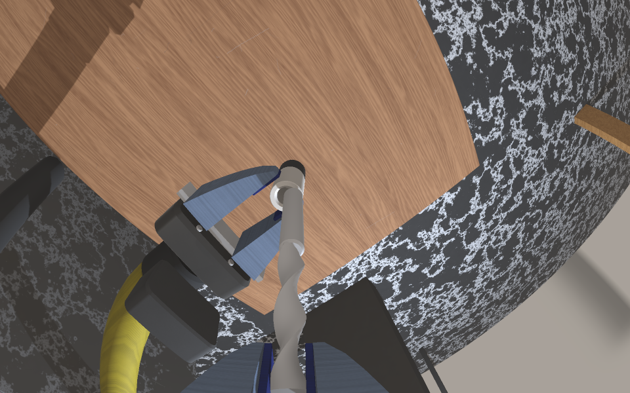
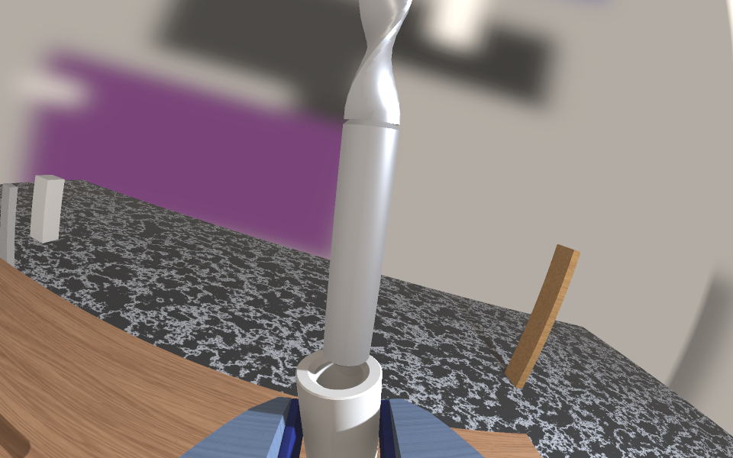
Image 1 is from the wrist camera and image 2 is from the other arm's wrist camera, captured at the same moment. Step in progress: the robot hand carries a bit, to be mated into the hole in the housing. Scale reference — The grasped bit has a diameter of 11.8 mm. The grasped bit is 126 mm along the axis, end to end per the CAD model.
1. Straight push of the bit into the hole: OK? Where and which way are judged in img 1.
Not yet. Tilt the bit's tail end 4.1° left and 4.1° toward the camera, pivoting on its leading end. Move the bit 4.2 mm left and 2.4 mm away from the camera. Then guide it straight in.
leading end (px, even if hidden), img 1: [293, 195]
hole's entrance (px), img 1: [286, 196]
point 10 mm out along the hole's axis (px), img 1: [284, 203]
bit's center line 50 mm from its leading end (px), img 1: [291, 242]
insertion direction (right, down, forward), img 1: [0.03, -0.38, 0.93]
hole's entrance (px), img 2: [338, 370]
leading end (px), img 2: [345, 355]
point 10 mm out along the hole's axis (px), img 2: [337, 336]
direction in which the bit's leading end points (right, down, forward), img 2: [-0.10, 0.96, 0.25]
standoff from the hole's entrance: 1.1 mm
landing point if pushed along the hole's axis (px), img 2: [345, 359]
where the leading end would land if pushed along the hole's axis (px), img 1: [293, 194]
